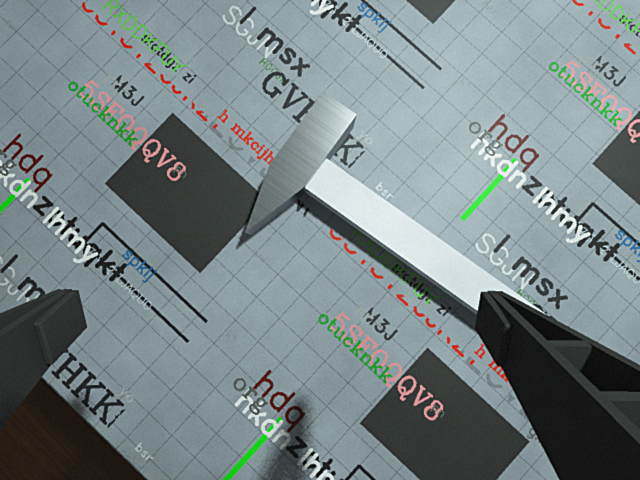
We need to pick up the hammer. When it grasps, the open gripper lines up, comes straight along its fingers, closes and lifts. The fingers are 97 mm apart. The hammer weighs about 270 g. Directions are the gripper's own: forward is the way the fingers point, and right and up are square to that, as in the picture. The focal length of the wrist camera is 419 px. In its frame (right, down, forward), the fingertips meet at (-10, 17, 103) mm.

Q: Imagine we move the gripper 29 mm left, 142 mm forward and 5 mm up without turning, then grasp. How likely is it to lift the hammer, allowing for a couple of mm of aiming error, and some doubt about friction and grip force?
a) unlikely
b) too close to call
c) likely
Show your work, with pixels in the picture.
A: Open fingertips: (163, 167) and (337, 167)
Their height above the table: 7 mm
Way in: a finger hits the hammer at (341, 182).
Answer: a
